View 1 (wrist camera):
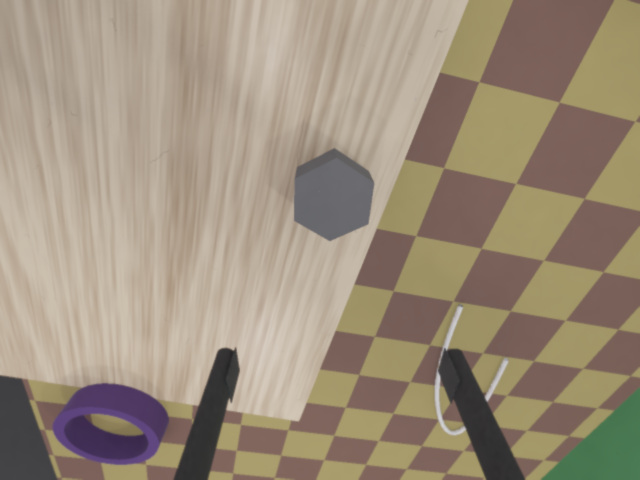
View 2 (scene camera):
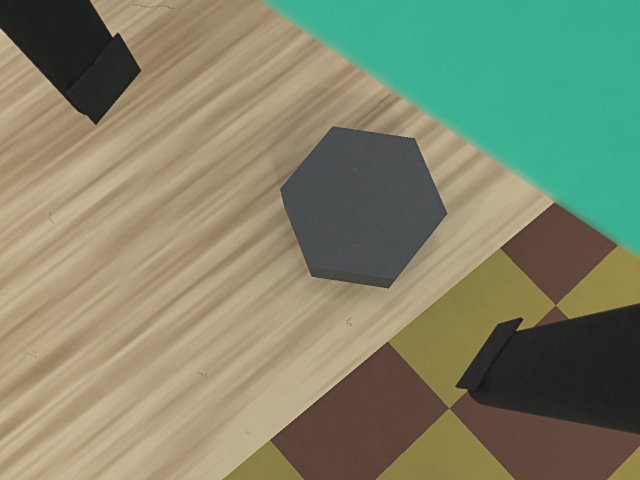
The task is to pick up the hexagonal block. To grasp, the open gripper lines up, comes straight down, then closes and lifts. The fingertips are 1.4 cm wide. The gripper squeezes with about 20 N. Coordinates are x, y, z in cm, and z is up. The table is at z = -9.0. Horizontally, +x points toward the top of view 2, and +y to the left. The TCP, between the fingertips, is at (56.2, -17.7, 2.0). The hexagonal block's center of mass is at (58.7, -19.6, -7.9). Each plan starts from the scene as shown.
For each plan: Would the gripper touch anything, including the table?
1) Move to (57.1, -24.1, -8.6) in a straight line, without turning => Yes.
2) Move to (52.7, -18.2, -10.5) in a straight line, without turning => Yes.
